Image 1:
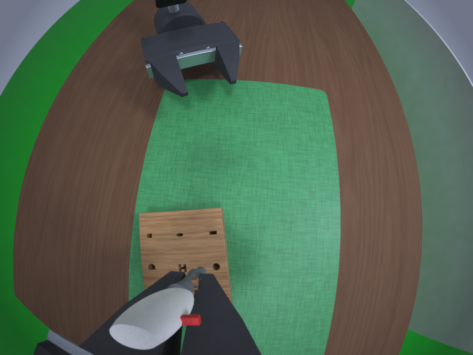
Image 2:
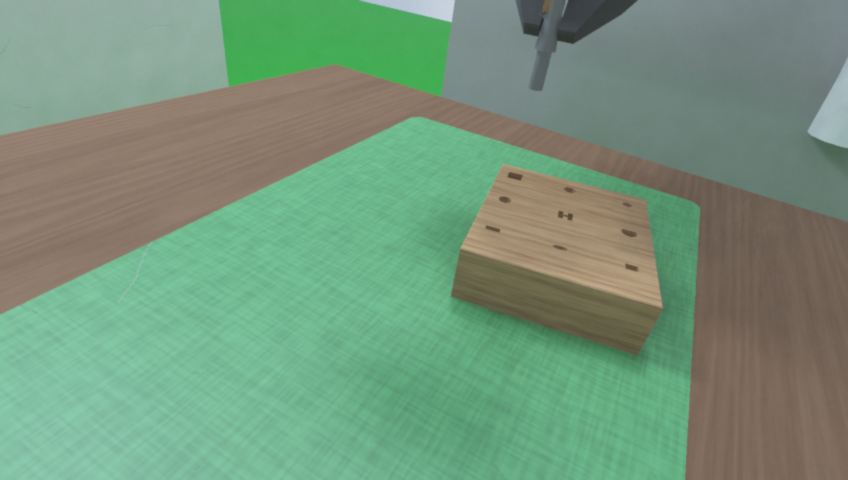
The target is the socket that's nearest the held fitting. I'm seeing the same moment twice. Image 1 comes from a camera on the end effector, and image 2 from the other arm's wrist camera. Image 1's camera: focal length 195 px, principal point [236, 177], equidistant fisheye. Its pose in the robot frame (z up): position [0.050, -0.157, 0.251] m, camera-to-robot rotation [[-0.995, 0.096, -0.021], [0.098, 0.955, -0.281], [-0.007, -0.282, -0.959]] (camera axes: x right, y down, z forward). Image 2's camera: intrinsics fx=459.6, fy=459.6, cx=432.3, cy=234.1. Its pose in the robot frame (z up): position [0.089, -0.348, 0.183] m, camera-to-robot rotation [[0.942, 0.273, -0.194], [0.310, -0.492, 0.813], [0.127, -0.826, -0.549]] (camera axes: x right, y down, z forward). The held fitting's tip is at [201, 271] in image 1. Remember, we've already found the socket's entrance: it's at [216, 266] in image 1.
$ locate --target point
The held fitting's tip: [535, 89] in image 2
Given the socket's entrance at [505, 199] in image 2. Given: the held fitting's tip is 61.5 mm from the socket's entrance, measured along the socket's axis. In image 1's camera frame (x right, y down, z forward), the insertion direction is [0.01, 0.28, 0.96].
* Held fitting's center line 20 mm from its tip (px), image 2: [547, 41]
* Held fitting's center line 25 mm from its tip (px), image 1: [192, 280]
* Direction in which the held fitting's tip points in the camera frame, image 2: [-0.13, 0.83, 0.55]
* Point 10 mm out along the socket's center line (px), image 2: [509, 183]
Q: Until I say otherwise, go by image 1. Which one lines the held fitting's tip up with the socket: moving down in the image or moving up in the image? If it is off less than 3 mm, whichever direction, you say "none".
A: Down
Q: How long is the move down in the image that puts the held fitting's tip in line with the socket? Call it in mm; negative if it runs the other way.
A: 8
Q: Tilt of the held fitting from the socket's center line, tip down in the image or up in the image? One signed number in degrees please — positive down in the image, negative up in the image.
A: 0
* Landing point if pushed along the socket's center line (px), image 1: [213, 258]
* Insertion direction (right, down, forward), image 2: [-0.13, 0.83, 0.55]
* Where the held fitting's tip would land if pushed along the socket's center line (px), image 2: [505, 207]
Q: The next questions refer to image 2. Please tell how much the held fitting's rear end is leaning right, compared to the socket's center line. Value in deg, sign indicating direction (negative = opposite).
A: 0
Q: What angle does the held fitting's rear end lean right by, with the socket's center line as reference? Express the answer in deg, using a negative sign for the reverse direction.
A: 0
